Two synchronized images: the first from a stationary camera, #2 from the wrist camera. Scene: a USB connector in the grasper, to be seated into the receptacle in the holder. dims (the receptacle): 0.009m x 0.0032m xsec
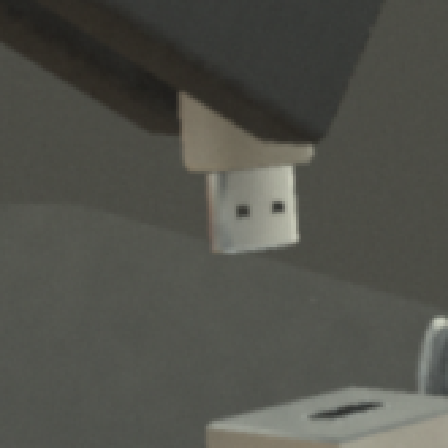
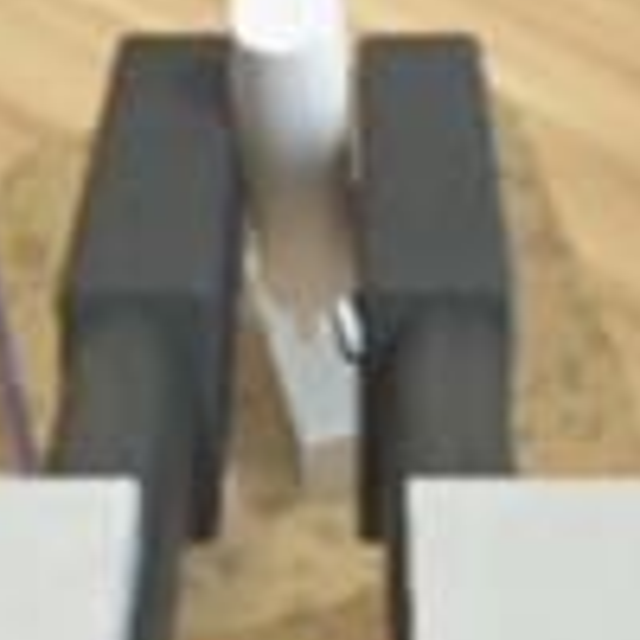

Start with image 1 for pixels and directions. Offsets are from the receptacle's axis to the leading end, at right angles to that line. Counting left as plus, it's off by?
7.4 mm
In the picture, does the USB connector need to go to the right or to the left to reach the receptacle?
It needs to go to the right.
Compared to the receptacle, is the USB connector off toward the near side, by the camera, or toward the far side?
Toward the near side, 1.5 mm.
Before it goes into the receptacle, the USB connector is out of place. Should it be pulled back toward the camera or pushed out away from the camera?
Pushed out
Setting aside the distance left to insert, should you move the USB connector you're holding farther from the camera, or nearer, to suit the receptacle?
Farther
